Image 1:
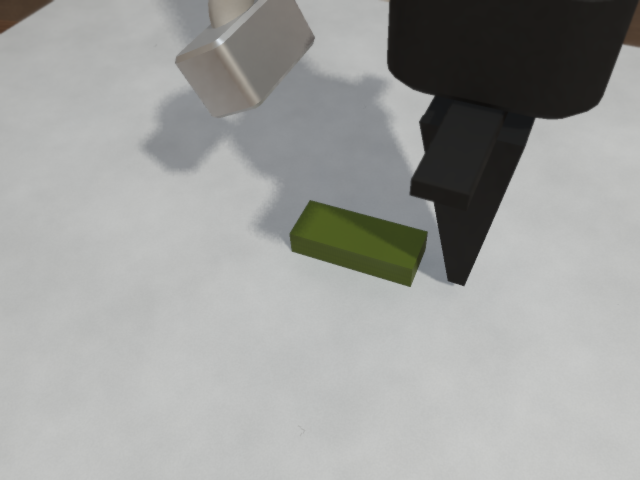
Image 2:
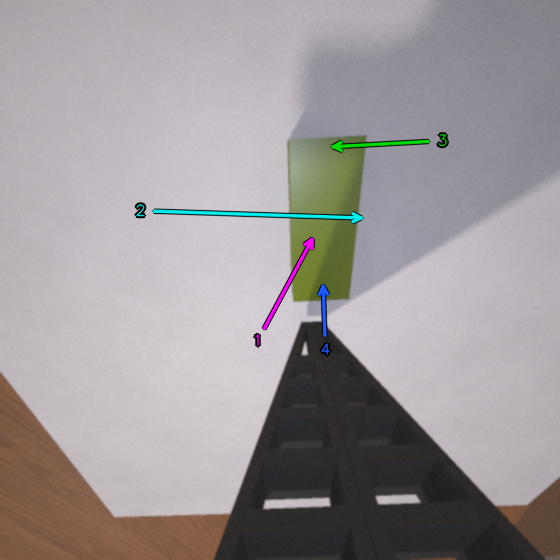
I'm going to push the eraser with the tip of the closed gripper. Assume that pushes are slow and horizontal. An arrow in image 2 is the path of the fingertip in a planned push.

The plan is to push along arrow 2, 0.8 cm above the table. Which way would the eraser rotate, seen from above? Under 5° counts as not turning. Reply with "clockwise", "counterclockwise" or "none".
clockwise
